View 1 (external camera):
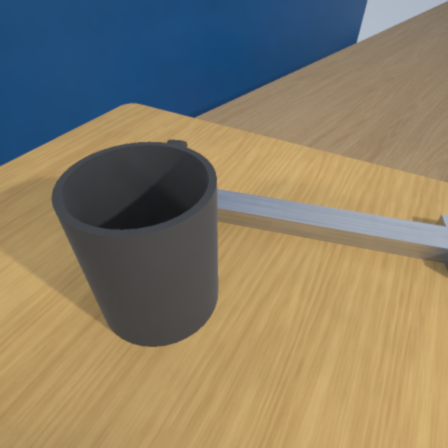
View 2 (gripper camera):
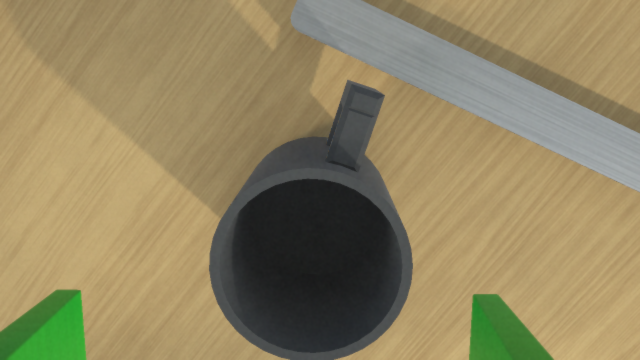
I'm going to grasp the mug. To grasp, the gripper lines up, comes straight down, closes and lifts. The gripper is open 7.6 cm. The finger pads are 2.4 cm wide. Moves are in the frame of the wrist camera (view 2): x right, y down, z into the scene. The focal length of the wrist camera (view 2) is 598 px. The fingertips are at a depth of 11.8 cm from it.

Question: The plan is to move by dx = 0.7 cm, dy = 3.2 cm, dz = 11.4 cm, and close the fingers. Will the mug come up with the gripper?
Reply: No.

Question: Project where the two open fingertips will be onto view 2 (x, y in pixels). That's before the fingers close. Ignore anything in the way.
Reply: (218, 346) and (413, 348)
